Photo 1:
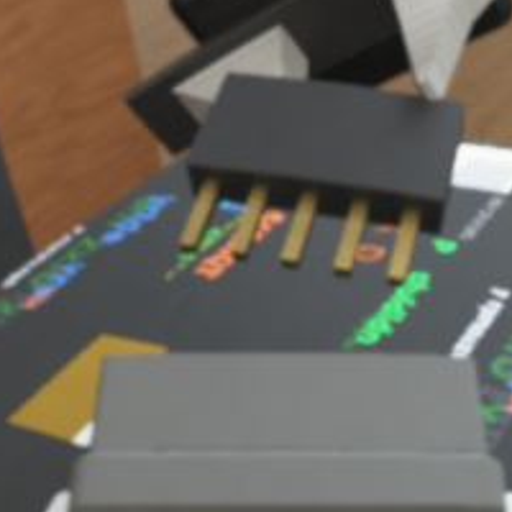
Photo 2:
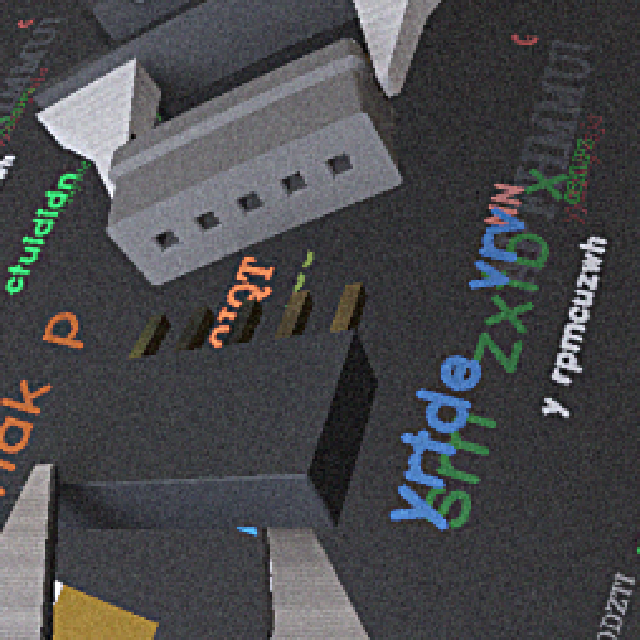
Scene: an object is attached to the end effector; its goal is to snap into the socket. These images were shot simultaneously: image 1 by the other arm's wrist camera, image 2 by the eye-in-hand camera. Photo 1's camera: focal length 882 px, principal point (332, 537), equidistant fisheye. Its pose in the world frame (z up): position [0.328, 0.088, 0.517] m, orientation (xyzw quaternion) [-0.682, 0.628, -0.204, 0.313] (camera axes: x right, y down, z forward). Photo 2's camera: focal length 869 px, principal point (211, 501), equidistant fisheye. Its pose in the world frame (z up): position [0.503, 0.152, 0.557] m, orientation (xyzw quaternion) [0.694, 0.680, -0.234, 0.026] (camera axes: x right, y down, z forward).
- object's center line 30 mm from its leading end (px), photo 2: (181, 465)
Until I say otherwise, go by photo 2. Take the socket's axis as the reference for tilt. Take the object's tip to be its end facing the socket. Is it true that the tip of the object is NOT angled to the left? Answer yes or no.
yes
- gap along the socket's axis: 24.0 mm
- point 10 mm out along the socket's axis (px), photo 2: (251, 242)
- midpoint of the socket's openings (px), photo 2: (250, 203)
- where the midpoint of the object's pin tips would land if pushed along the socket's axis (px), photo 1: (288, 391)
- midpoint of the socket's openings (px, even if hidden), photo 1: (287, 390)
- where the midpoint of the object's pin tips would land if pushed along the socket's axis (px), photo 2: (251, 205)
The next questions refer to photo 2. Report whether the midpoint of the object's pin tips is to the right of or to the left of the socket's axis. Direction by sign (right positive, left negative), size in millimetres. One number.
0.1
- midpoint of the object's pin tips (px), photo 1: (289, 263)
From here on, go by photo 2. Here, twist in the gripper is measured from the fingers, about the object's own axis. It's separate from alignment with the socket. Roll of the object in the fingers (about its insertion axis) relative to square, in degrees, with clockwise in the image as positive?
-30°
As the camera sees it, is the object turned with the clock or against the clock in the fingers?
against
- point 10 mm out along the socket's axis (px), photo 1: (288, 332)
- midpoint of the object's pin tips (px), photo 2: (253, 305)
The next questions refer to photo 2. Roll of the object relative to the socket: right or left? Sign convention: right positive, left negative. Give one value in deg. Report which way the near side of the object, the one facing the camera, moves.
4
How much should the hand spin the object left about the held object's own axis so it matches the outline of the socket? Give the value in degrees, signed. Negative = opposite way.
4
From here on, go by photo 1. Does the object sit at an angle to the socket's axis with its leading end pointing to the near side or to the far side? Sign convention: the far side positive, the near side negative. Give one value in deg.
10
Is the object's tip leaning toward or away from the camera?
It's leaning away from the camera.
